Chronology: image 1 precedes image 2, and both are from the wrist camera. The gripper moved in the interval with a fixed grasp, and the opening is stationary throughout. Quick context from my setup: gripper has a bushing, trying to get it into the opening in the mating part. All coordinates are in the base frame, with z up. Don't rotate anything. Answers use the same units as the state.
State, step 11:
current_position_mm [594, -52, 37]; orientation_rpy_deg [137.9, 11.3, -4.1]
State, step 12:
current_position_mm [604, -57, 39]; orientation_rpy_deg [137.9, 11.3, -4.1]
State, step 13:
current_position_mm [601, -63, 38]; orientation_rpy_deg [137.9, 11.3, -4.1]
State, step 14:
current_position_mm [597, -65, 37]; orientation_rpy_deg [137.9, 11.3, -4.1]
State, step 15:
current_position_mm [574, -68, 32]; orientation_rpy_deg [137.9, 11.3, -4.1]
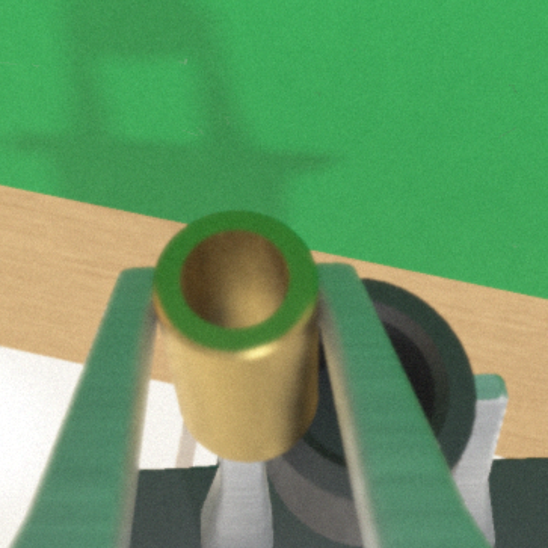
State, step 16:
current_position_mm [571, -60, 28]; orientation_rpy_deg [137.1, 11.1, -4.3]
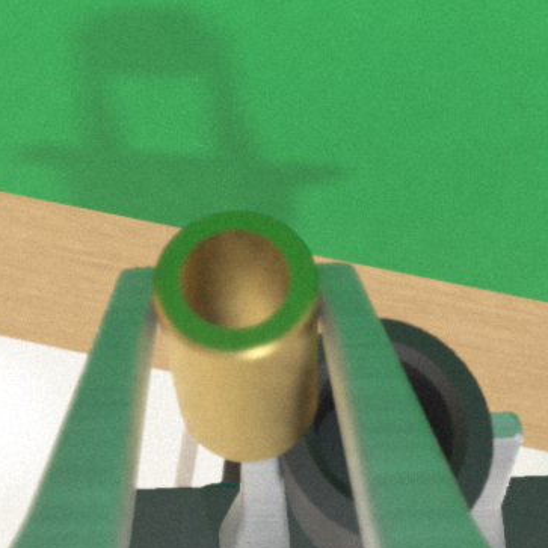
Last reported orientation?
[137.1, 11.1, -4.3]
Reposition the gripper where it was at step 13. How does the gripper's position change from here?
[30, -3, 10]
